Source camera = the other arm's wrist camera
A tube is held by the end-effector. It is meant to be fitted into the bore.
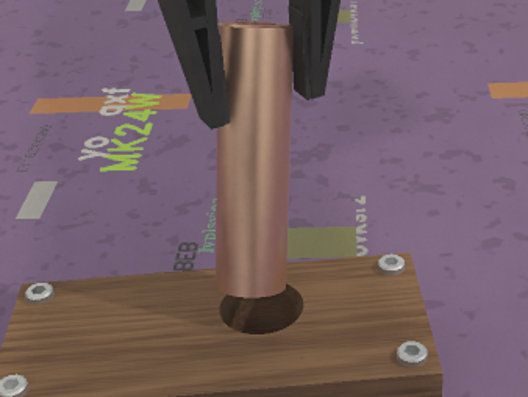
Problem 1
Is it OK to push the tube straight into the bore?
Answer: No. Swing the tube's top 7° to the left and 18° nearer to the camera, pivoting on its tip. Move the tube 0.002 m to the right and 0.001 m nearer to the camera. Then push it straight in.
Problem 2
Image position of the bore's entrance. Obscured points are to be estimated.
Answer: [261, 306]
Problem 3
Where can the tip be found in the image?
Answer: [250, 285]
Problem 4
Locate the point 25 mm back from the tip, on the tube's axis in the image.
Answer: [252, 177]
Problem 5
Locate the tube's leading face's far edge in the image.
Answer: [248, 274]
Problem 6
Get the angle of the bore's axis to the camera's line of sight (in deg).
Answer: 51
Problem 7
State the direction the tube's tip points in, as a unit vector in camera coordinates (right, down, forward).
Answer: [-0.03, 0.97, 0.24]
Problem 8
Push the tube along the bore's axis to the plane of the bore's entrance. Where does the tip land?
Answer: [252, 304]
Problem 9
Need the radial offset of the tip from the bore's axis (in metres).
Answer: 0.002
